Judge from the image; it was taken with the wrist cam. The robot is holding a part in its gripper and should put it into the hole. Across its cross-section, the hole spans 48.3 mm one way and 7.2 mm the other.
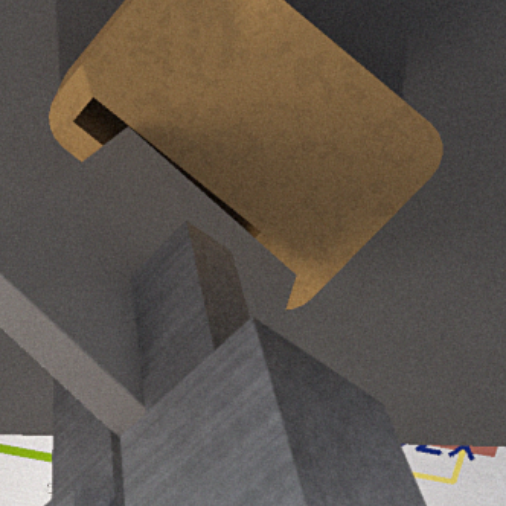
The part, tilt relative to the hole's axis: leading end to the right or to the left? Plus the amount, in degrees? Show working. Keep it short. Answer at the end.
Leading end at (201, 210)
50 mm back along its center line: (140, 296)
If it were straight, that would be at (222, 300)
The difference has a component of 79.8 px to the left
At about 6.04 px/mm, that's 79.8 / 6.04 = 13.2 mm
Its back end leans asin(13.2 / 50) = 15° that way, so its leading end points to the right
Answer: Right, 15°

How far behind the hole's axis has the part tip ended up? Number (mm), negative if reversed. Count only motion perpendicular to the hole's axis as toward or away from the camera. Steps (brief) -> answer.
Leading end at (201, 210), hole at (167, 177)
Gap along the axis ≈ 5.5 mm
Pushed straight in, it lands at (200, 202)
Its miss has a component of 30.8 px away from the viewer
Scale that way ≈ 4.31 px/mm
Offset = 30.8 / 4.31 = 7.1 mm
Answer: 7.1

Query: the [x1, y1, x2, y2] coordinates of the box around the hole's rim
[72, 96, 261, 254]

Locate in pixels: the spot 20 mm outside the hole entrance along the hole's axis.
(170, 203)

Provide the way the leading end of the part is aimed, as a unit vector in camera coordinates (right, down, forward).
[0.36, -0.26, 0.89]
